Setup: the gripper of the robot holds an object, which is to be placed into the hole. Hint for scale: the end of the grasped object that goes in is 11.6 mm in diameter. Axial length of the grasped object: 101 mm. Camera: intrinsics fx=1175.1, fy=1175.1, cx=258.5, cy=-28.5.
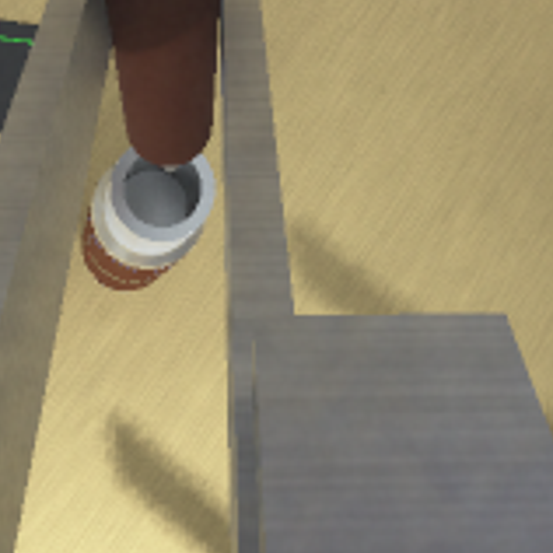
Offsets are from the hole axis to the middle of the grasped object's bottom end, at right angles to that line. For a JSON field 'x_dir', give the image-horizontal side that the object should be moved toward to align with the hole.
left
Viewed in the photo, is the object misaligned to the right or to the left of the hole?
Right
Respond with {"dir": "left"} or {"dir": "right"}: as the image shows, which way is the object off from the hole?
{"dir": "right"}
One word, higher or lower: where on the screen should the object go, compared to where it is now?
lower
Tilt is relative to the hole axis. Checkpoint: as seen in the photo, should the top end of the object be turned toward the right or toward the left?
right
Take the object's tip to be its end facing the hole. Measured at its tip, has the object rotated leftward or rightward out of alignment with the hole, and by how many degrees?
Rightward, 6°
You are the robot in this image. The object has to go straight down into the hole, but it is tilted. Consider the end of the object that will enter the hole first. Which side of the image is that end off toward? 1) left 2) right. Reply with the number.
2
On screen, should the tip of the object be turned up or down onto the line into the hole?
up
